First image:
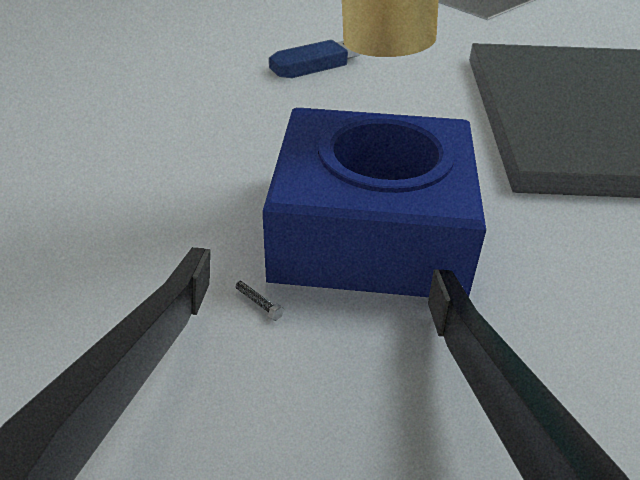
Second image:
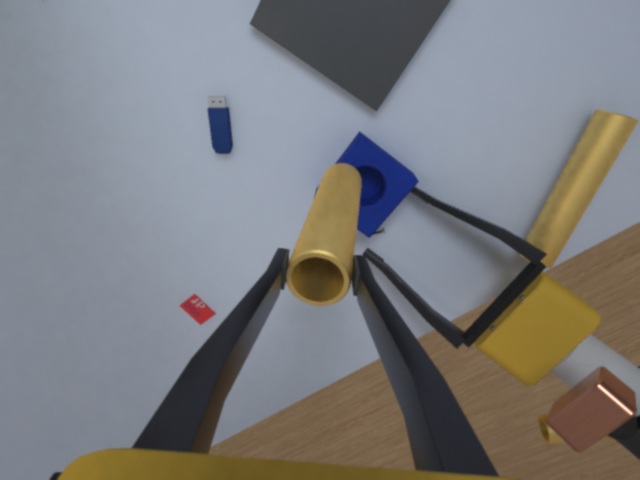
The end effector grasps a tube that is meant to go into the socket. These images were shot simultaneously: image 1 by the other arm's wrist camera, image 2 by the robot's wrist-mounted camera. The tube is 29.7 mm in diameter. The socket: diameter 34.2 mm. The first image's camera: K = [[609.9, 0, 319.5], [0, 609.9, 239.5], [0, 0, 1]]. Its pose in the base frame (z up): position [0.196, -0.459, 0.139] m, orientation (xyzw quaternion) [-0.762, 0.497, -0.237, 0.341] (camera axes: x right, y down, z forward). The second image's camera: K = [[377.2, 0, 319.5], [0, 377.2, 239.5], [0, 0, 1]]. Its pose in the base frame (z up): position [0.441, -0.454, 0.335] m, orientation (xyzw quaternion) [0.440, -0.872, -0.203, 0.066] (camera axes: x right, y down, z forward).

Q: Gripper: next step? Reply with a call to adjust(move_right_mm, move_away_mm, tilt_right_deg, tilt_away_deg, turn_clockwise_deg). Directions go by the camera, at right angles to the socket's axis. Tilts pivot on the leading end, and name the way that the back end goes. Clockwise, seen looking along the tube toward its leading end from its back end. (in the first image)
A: adjust(2.5, -21.6, 5, -1, 0)
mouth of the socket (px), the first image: [386, 147]
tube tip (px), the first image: [389, 38]
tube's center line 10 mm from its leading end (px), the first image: [389, 6]
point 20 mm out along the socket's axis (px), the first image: [392, 90]
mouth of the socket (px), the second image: [364, 187]
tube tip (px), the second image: [341, 182]
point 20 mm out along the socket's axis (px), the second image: [365, 194]
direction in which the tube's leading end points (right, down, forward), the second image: [0.13, -0.46, 0.88]
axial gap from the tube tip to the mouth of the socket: 27.0 mm
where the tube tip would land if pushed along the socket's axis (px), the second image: [342, 173]
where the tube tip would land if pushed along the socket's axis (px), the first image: [382, 113]

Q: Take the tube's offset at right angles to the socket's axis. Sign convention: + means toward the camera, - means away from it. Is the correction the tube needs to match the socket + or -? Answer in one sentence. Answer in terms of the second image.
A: The correction is -.
